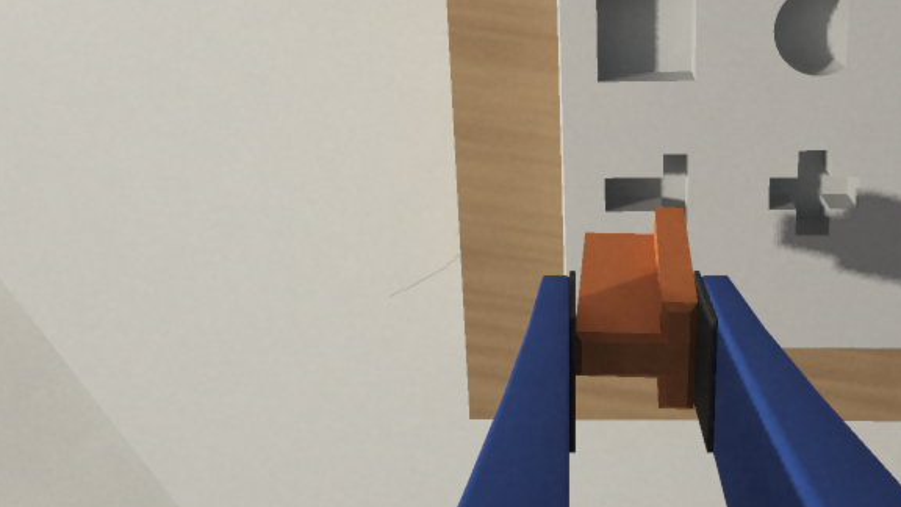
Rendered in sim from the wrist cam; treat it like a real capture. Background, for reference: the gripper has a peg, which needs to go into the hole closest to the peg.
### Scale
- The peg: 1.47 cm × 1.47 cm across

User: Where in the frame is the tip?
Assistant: (633, 249)
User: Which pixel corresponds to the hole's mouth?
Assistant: (646, 194)
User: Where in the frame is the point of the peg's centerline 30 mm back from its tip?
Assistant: (634, 350)
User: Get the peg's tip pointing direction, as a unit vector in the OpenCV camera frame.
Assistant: [0.06, -0.31, 0.95]
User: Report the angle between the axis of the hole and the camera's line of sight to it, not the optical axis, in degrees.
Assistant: 18°
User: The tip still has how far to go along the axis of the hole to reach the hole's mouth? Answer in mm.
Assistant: 26.5 mm
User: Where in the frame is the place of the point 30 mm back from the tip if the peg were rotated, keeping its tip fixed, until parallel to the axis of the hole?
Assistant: (637, 338)
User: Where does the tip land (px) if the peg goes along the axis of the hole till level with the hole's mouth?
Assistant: (630, 195)
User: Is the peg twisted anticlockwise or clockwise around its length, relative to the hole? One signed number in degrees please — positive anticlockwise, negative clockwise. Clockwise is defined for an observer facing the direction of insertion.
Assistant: -1
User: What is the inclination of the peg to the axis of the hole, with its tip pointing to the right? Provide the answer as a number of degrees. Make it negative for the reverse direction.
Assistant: 1
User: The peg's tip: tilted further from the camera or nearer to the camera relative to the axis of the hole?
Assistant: Nearer
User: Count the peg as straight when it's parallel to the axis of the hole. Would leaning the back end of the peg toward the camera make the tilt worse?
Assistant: No
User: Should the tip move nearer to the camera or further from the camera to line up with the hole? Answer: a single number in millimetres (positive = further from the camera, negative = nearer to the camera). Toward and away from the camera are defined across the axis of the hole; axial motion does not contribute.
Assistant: 0.0
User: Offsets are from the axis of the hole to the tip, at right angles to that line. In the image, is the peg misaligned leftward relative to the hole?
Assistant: Yes
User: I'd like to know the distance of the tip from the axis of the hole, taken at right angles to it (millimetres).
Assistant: 2.8 mm
